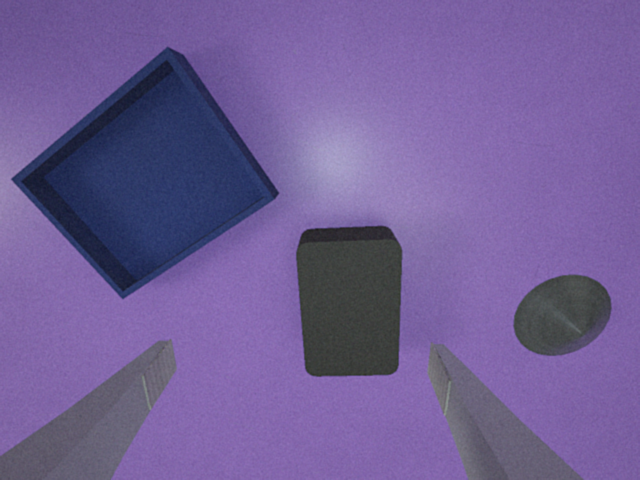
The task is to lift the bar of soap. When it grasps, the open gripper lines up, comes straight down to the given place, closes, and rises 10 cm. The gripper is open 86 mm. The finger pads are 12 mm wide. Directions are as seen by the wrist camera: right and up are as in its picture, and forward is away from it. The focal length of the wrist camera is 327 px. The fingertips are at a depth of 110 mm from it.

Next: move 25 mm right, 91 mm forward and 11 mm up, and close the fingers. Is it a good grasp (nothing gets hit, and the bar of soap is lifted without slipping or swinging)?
Yes.
